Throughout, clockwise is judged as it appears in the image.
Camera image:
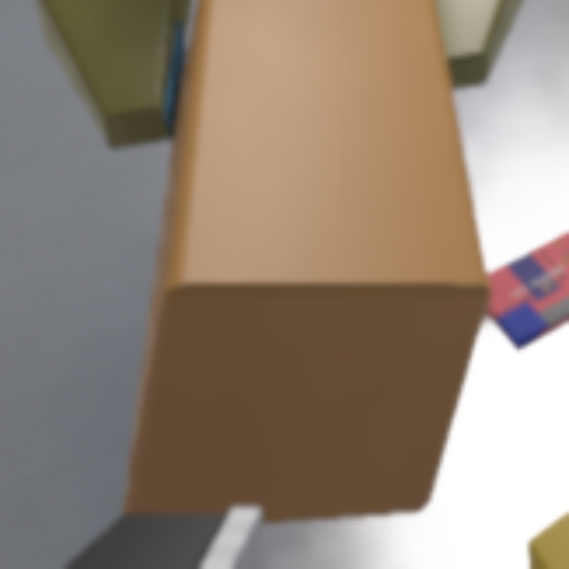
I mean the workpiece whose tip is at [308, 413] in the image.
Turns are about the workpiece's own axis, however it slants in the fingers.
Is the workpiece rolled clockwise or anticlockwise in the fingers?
Clockwise
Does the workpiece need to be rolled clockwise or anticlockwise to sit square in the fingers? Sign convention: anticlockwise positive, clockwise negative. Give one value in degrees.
16
